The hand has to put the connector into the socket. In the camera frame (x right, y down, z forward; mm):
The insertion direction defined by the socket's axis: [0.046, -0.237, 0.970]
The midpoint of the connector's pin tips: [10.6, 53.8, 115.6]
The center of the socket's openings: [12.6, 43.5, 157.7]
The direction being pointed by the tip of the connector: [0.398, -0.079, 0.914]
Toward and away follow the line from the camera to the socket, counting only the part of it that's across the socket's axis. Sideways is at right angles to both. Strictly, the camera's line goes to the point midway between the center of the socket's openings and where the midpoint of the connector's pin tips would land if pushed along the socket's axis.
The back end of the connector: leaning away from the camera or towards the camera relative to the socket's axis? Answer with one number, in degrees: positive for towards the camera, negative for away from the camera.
10.2
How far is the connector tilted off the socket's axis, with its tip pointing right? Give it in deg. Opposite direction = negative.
20.1
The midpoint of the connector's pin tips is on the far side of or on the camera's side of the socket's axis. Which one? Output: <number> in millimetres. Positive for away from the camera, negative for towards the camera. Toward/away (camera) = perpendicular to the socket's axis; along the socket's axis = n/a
0.0
